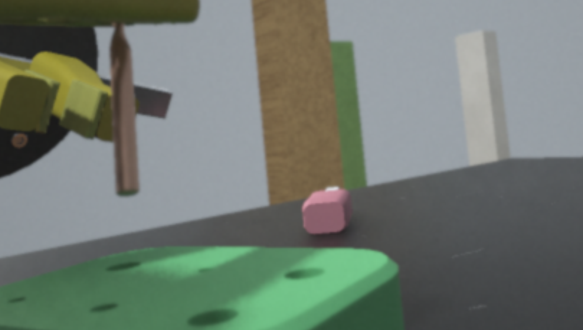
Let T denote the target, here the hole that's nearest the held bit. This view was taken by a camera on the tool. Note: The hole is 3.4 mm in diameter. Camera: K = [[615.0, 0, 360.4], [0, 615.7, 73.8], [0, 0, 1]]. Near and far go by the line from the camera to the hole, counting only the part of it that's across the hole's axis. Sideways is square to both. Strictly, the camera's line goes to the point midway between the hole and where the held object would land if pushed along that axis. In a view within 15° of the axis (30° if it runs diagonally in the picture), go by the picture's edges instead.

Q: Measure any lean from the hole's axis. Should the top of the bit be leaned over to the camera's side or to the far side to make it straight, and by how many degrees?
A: To the camera's side, 18 degrees.

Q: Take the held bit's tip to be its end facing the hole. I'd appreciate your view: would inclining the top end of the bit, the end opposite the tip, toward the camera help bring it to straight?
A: Yes

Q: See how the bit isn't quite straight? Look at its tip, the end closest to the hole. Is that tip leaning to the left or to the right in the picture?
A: Left

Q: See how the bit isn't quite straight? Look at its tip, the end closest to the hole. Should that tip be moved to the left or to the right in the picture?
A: Right

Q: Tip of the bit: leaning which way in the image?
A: Left

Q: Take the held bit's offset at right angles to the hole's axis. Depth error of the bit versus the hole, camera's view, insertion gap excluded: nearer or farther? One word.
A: farther

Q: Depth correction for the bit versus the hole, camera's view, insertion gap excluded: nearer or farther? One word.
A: nearer

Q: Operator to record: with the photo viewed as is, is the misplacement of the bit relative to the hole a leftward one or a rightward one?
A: Rightward

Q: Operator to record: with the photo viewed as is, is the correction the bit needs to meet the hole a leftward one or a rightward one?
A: Leftward
